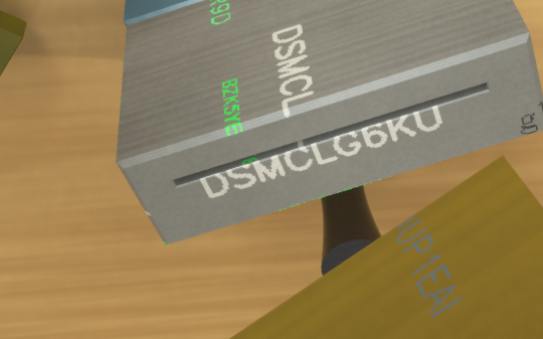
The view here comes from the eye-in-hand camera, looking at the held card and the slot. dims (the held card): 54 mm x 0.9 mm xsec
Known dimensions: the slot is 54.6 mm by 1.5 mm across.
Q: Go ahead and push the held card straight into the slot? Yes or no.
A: No. Swing the held card's rear end 5° left and 14° farther from the camera, pivoting on its leading end. Roll it 15° clockwise, as seen from its rear end. Shift the held card 3 mm right and 7 mm farther from the camera. Then guide it straight in.
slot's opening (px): (329, 136)
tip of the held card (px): (333, 271)
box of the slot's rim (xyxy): [177, 85, 483, 185]
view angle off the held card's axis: 35°
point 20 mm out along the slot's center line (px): (346, 223)
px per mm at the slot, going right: 6.0
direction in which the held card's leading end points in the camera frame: [-0.16, -0.34, 0.93]
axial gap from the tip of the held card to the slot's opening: 35 mm
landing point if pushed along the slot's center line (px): (305, 106)
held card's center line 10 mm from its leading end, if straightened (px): (344, 333)
